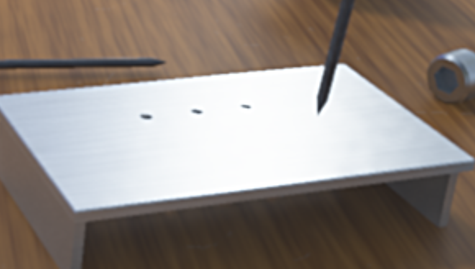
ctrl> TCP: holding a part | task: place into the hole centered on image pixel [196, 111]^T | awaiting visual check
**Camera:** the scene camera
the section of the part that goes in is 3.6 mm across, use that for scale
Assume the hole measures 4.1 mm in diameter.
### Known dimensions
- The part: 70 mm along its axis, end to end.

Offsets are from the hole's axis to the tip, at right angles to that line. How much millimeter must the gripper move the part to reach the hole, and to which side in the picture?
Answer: 35 mm to the left
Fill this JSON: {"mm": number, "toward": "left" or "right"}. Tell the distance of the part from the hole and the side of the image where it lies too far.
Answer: {"mm": 35, "toward": "right"}
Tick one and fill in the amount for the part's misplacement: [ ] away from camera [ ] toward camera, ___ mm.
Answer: Toward camera, 15 mm
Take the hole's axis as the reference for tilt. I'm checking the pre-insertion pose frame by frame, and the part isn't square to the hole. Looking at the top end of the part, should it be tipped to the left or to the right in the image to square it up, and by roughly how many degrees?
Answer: To the left, about 4°
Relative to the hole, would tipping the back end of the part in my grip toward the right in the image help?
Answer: No
